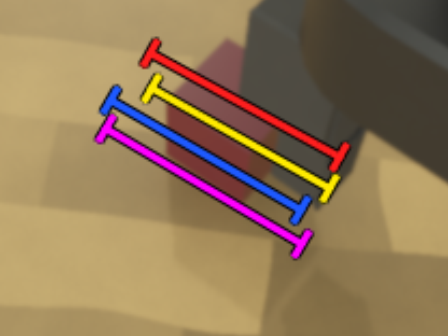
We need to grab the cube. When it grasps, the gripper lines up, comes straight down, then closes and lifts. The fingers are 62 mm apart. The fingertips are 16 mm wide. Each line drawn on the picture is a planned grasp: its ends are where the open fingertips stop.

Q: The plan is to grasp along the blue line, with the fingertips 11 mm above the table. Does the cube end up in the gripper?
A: Yes.
